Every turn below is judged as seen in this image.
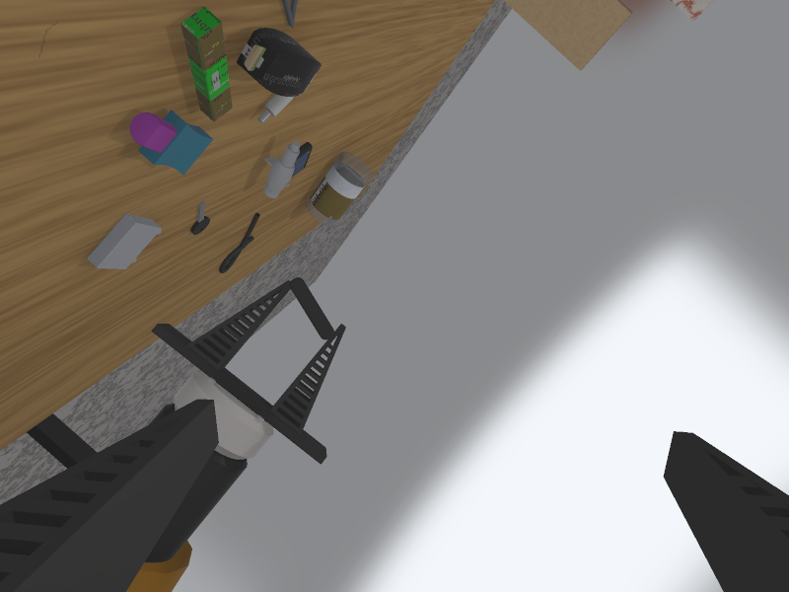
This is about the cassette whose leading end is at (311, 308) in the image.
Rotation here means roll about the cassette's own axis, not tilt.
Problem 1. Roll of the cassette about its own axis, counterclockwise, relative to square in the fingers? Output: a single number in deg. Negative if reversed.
-19
